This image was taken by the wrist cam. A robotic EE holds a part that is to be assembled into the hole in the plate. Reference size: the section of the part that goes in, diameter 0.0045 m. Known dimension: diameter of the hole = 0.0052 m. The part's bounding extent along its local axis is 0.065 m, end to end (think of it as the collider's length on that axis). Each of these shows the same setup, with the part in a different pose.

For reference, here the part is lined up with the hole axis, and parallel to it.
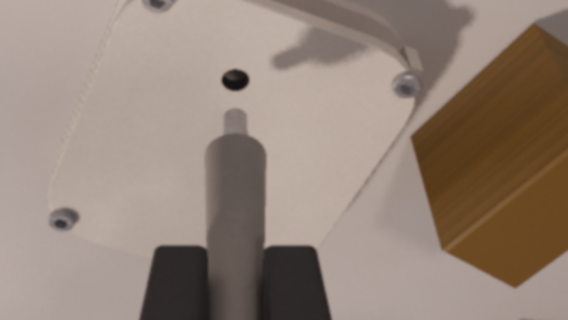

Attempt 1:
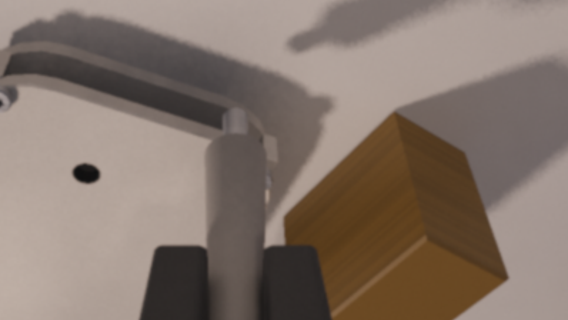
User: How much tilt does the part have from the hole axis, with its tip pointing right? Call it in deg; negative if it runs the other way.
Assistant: 0

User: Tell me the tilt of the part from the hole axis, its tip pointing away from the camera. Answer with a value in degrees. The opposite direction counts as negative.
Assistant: 0

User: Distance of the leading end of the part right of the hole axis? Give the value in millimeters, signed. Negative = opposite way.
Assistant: 27

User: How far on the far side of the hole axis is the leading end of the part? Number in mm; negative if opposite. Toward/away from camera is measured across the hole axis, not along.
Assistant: -19
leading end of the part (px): (235,116)
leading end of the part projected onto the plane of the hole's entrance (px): (235,115)
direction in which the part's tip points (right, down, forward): [0.00, -0.54, 0.84]
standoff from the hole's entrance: 1 mm

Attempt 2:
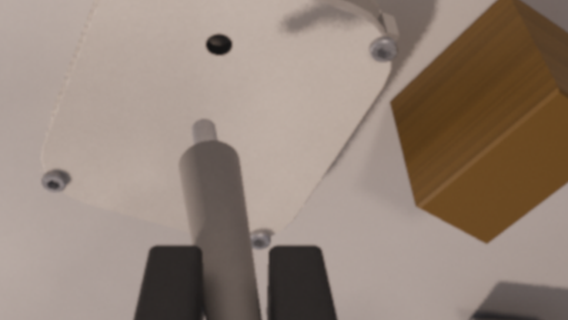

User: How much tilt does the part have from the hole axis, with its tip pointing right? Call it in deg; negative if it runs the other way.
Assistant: -7

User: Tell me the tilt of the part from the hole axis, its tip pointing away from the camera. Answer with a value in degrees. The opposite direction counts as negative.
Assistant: 5

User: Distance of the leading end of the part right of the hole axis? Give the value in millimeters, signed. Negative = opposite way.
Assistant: -2

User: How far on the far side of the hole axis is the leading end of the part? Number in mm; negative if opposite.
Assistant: 4
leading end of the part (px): (203,127)
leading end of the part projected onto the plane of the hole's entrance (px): (206,59)
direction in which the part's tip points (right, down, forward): [-0.13, -0.48, 0.87]
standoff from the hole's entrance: 21 mm

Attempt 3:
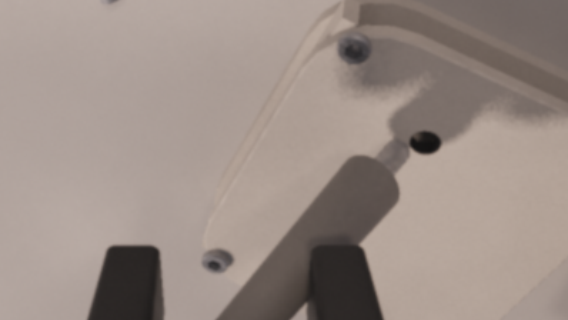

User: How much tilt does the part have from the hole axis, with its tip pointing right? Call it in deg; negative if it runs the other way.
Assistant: 26

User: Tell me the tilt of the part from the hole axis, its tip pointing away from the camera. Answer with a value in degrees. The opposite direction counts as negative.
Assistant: 5

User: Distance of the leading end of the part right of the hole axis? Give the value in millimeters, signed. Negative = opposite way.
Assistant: -5
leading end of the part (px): (399,149)
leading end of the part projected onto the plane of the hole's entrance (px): (399,141)
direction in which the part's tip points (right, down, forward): [0.60, -0.41, 0.69]
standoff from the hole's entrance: 2 mm

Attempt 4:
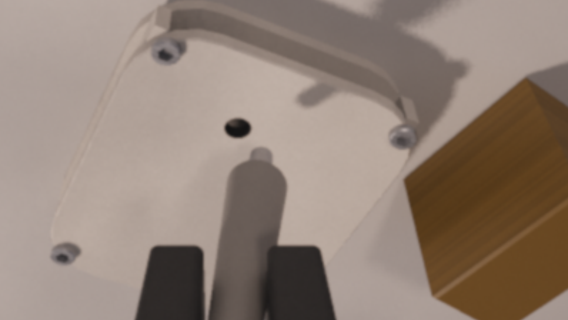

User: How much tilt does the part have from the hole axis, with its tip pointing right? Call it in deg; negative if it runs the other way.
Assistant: 6

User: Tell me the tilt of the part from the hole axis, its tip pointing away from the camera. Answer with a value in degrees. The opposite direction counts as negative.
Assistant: 14

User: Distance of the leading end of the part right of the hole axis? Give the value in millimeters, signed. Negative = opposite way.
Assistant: 5

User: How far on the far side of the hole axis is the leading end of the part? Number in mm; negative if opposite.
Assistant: -3
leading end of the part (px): (261,156)
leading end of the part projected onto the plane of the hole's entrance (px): (260,117)
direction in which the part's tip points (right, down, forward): [0.11, -0.33, 0.94]
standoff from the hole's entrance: 11 mm

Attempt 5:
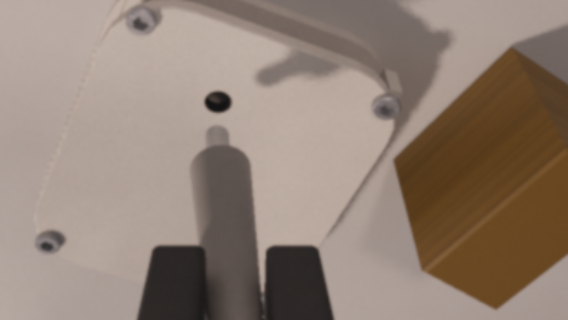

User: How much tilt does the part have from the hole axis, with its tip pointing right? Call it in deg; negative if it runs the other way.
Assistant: -5

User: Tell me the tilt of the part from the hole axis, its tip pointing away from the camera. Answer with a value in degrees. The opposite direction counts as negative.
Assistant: 4

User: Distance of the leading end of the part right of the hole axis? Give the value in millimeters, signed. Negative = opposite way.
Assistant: 0

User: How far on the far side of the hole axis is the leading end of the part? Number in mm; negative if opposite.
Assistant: -1
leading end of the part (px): (216,134)
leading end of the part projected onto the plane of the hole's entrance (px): (217,97)
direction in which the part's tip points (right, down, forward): [-0.08, -0.45, 0.89]
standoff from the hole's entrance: 12 mm

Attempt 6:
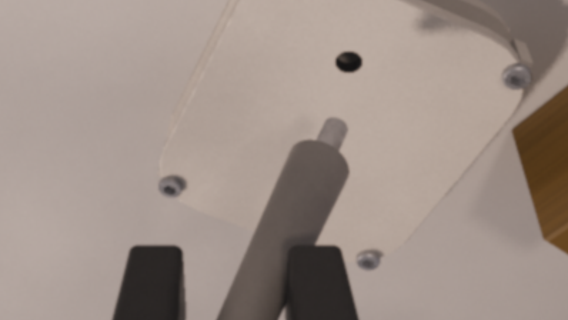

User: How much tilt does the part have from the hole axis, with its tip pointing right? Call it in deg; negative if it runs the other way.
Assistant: 17

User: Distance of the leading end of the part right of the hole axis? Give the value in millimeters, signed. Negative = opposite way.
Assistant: -3

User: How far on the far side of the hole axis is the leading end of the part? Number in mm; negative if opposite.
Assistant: -2
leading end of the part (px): (336,126)
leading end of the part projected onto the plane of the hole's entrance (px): (335,56)
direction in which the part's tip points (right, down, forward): [0.39, -0.50, 0.77]
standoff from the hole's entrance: 22 mm

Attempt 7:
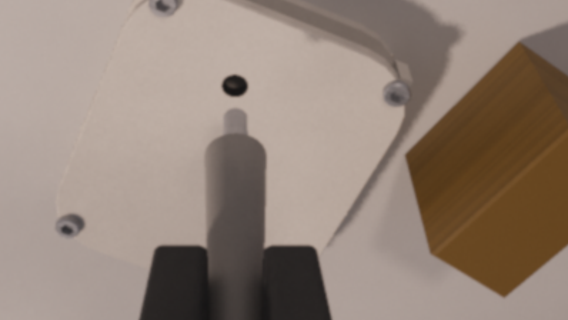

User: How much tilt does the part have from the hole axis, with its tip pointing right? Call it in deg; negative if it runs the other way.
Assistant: -2

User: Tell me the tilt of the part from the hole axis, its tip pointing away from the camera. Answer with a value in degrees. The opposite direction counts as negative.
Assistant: -6

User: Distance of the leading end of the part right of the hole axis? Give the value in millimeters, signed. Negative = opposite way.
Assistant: 0

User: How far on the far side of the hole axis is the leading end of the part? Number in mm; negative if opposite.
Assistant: -5
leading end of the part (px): (235,116)
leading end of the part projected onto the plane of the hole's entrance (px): (238,64)
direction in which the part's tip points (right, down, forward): [0.00, -0.54, 0.84]
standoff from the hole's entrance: 19 mm
